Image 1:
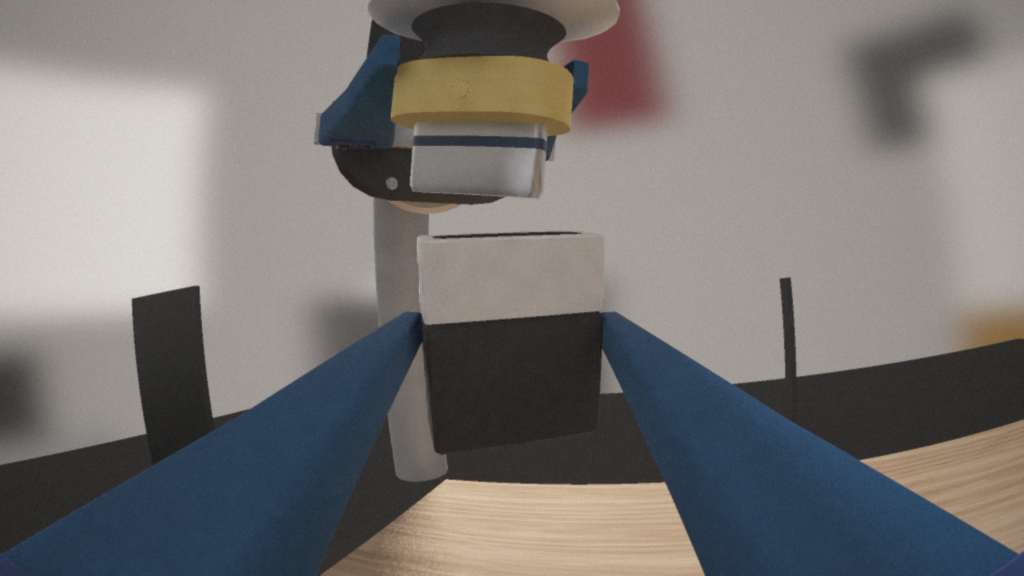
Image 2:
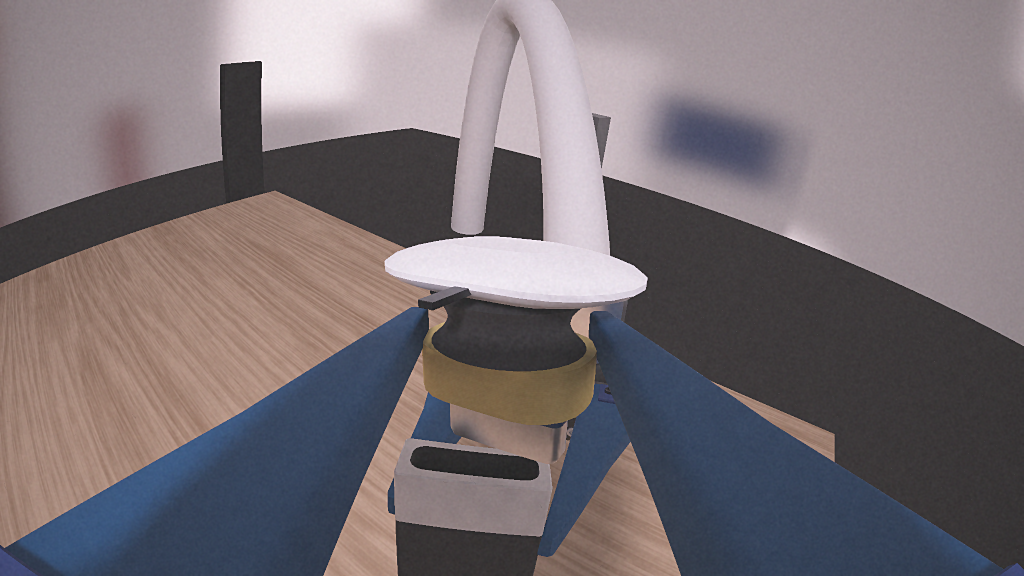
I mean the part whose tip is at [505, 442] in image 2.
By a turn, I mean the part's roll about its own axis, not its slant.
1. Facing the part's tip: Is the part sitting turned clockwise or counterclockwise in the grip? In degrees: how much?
28.1° counterclockwise
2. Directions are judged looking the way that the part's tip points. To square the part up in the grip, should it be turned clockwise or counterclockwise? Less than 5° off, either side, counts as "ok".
counterclockwise
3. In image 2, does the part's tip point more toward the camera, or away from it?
away
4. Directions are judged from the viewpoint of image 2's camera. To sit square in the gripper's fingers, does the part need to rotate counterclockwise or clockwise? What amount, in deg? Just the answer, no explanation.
28.1° counterclockwise
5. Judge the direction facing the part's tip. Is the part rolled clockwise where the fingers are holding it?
no
